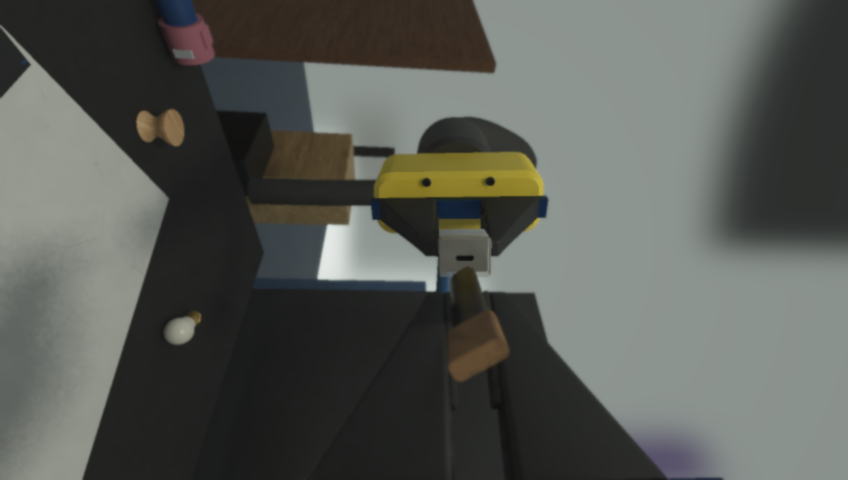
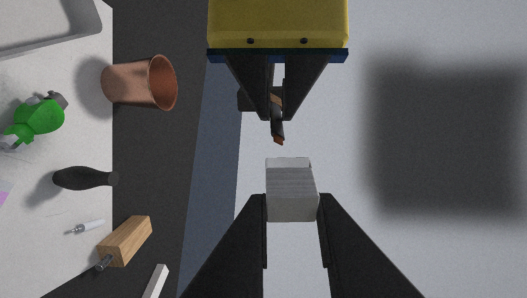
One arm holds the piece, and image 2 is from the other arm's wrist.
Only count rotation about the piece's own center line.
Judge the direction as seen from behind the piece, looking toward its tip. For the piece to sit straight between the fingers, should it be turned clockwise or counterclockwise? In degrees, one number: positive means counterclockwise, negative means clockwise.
-31
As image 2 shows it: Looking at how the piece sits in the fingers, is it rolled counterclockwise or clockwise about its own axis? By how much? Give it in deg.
Clockwise, 31°
